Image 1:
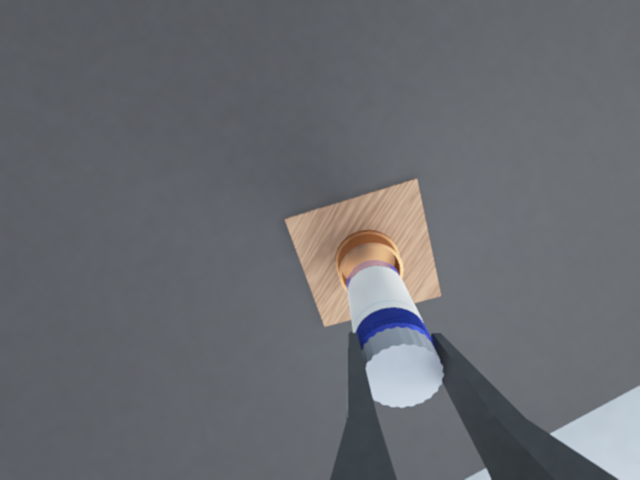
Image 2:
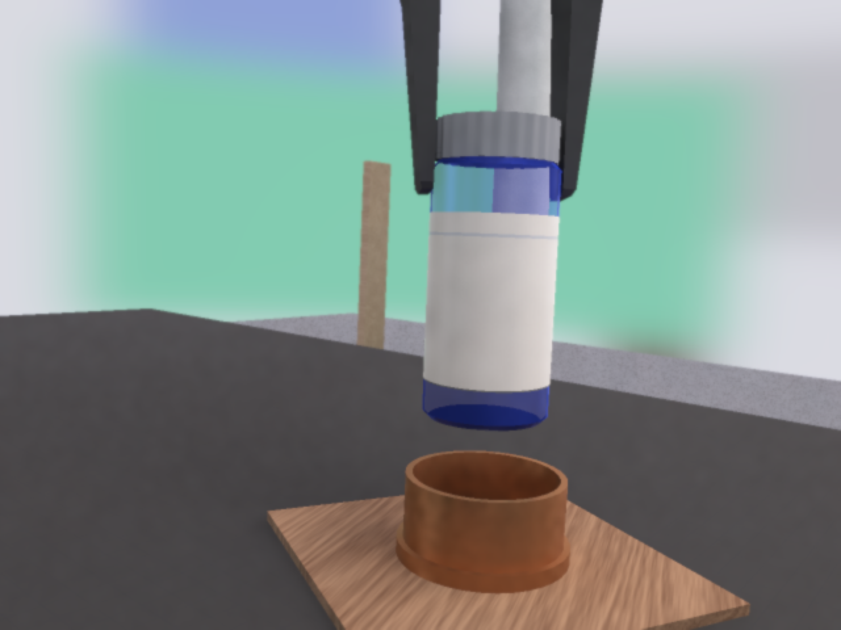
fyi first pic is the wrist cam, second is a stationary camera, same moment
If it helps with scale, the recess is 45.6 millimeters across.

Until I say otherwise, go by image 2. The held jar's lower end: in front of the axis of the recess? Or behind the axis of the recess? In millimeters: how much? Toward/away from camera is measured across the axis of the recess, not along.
Behind, 0.4 mm
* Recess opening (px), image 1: (371, 272)
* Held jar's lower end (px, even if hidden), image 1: (373, 283)
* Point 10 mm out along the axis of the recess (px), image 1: (373, 278)
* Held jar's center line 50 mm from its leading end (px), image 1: (386, 325)
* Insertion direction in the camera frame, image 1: [0.00, -0.35, 0.94]
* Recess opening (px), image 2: (486, 473)
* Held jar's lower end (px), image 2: (484, 416)
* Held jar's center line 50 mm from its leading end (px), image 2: (492, 253)
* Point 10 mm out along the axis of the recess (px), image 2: (487, 442)
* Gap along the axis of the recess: 17.9 mm
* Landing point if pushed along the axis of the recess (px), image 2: (481, 473)
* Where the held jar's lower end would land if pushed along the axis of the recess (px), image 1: (369, 272)

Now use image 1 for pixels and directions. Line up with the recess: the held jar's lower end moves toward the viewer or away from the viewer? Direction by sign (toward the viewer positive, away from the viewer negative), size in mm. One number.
-1.2
